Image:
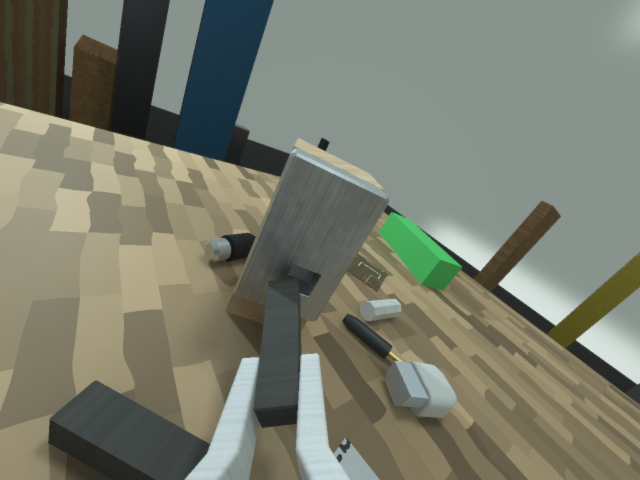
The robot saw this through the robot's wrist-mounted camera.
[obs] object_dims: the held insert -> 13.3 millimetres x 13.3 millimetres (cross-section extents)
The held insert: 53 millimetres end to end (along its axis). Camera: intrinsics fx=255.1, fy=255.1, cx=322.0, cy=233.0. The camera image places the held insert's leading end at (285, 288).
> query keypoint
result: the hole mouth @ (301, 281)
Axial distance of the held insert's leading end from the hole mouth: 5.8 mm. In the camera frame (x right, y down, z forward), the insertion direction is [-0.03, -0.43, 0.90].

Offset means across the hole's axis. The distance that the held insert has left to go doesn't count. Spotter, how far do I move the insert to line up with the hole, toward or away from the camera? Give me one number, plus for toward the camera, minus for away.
+1.1 mm
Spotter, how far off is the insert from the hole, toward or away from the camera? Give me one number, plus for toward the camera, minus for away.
-1.1 mm
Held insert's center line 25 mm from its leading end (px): (282, 335)
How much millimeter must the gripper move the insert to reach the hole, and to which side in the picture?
7.5 mm to the right
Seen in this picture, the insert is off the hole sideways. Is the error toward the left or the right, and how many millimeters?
Toward the left, 7.5 mm
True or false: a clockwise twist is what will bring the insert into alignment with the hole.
True
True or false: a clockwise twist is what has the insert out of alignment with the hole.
False
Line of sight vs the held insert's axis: 47 deg
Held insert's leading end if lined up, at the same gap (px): (300, 288)
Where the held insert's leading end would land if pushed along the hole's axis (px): (286, 281)
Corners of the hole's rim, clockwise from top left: (293, 264), (321, 275), (308, 296), (282, 287)
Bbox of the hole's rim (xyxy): [282, 264, 321, 296]
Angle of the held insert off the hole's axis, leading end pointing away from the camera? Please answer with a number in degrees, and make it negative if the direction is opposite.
-9
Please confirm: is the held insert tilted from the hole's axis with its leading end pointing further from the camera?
No
